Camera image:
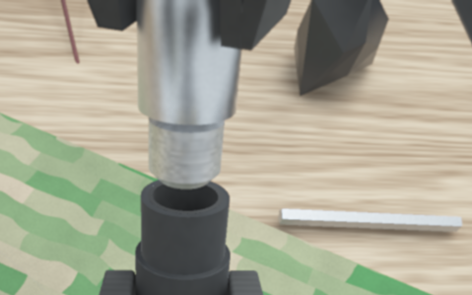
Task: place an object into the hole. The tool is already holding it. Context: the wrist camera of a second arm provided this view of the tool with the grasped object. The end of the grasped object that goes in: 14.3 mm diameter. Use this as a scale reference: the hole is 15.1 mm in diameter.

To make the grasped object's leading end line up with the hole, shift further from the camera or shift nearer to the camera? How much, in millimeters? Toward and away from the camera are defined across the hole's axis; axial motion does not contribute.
11.8 mm further
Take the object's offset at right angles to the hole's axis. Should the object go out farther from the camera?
Yes
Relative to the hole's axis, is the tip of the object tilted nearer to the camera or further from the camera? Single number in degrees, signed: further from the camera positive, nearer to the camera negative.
0
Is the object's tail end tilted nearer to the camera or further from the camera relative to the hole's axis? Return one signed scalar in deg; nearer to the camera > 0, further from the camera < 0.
0
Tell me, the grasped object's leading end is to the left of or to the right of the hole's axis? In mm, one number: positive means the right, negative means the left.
-0.4
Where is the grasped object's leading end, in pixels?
(184, 177)
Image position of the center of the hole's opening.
(185, 195)
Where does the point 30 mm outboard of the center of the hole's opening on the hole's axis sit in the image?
(191, 55)
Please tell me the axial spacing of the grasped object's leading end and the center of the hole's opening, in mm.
9.7
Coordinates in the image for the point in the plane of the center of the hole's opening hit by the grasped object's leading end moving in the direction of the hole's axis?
(182, 220)
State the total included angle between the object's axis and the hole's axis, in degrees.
0
